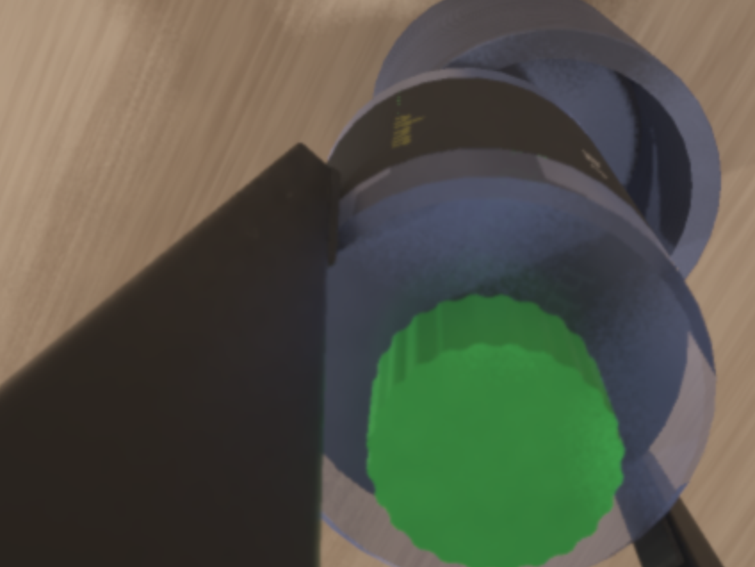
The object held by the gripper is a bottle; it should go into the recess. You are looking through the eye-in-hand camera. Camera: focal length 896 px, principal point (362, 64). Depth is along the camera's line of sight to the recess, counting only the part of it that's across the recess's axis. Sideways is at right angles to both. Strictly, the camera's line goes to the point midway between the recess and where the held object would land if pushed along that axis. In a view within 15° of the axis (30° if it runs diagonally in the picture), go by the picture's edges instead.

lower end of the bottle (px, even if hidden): (461, 205)
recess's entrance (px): (547, 198)
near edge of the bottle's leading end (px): (415, 84)
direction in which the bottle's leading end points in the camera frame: [0.06, -0.20, 0.98]
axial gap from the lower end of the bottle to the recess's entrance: 4.8 mm
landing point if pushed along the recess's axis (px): (459, 195)
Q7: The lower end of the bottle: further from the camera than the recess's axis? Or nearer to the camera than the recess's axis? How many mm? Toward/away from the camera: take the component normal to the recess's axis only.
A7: 7.2 mm nearer
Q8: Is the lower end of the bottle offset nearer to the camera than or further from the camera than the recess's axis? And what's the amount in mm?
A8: 7.2 mm nearer
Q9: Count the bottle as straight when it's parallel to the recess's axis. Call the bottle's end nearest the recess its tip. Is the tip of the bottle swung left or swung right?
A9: It's swung right.
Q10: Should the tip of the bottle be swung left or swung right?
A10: It should be swung left.
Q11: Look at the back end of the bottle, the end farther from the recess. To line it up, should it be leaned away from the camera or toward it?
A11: Away
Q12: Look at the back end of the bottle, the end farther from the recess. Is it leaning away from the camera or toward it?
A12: Toward it
